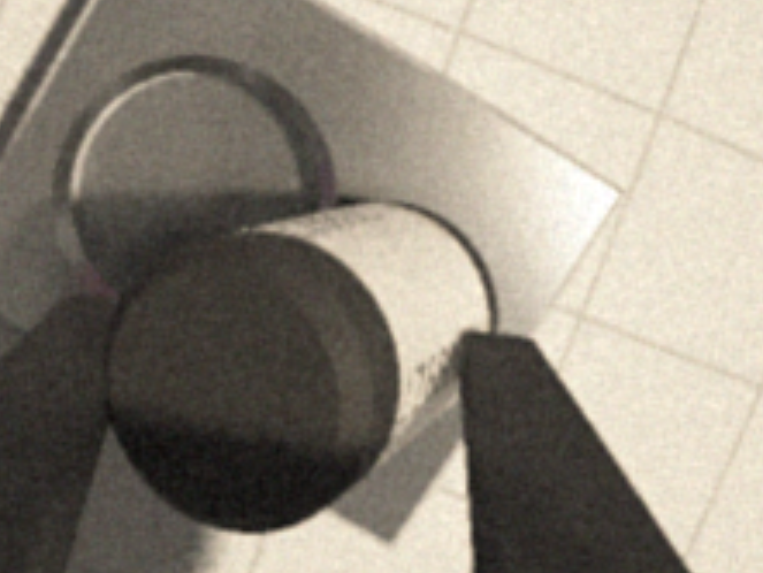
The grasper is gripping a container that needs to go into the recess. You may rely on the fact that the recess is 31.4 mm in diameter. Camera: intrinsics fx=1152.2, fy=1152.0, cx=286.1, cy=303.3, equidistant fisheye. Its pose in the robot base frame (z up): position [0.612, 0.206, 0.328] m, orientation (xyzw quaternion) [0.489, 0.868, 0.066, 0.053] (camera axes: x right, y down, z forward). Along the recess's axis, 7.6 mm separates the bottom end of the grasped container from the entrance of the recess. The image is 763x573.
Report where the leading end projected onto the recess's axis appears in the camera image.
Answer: (185, 204)
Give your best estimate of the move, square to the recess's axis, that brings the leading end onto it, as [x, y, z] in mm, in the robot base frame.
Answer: [2.3, -27.3, 0.0]
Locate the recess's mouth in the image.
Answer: (192, 199)
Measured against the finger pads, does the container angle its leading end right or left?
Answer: Right
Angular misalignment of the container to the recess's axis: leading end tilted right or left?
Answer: Right
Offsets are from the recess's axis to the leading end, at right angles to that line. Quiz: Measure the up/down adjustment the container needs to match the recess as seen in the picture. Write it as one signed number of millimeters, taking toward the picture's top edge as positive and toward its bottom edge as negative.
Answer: +12.1 mm
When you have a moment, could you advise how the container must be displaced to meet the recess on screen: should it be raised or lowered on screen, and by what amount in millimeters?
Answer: Raised, 12.1 mm
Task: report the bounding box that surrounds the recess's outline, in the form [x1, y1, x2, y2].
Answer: [68, 72, 319, 324]
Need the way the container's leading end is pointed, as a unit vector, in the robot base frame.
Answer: [-0.20, 0.33, -0.92]
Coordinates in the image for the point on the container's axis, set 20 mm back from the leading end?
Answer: (333, 339)
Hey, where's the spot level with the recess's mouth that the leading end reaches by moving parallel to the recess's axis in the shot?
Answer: (393, 297)
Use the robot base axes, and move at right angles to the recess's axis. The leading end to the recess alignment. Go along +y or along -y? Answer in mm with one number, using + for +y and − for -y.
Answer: -27.3
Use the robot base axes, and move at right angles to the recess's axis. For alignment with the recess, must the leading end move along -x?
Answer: No
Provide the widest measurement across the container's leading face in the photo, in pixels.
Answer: 182
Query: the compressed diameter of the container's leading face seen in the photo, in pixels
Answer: 168
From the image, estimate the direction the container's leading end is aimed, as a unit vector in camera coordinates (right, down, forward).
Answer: [0.41, -0.15, 0.90]
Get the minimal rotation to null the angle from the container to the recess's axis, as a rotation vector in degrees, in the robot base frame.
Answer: [-19, -12, 0]
